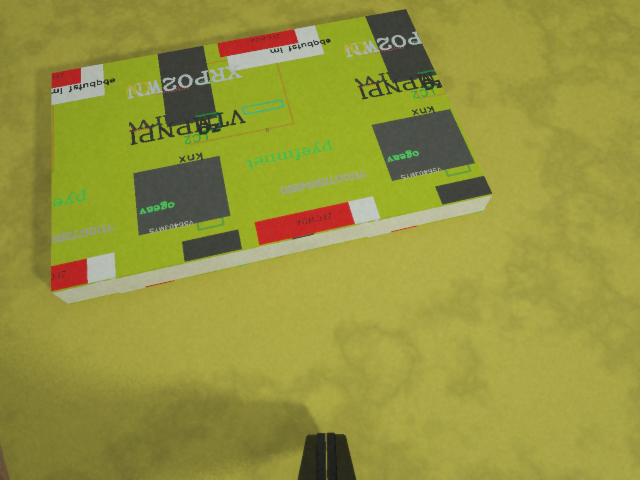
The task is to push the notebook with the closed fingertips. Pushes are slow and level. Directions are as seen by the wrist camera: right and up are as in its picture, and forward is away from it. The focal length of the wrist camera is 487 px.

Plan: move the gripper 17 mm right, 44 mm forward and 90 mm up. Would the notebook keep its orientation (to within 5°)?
No

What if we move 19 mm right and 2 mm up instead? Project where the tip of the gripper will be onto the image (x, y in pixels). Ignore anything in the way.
(406, 435)
